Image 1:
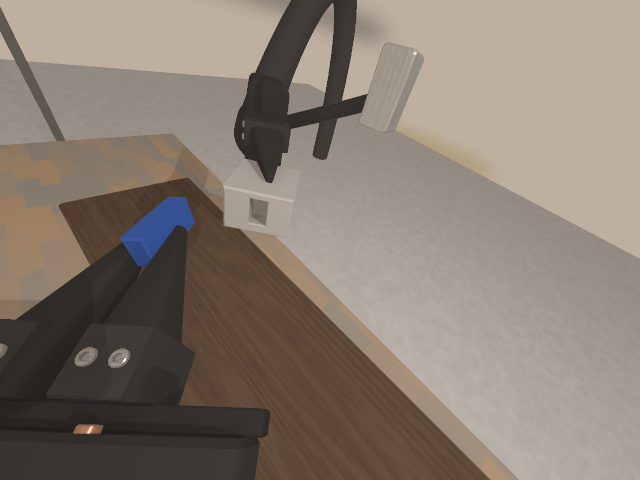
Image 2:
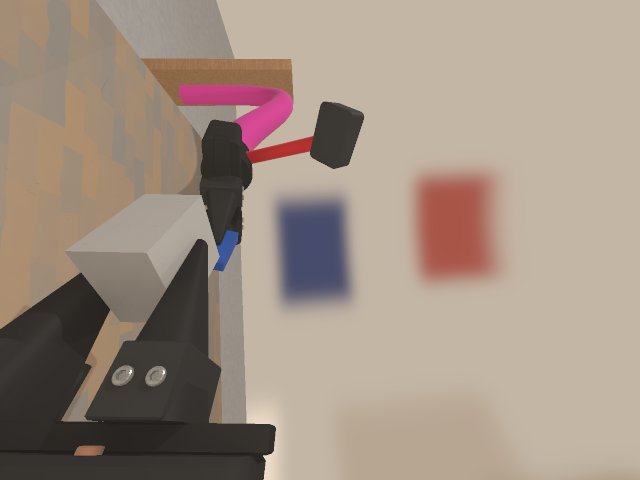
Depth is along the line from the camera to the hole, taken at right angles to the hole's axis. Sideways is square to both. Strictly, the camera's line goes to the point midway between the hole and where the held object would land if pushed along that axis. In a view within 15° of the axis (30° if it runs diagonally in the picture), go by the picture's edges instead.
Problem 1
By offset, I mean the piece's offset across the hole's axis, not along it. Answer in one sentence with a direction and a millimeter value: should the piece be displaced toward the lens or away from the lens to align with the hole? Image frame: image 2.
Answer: It should be displaced 27.5 mm toward the lens.

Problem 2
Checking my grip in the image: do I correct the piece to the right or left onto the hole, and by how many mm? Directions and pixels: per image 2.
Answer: Left, 20.8 mm

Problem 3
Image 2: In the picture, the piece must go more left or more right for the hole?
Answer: More left
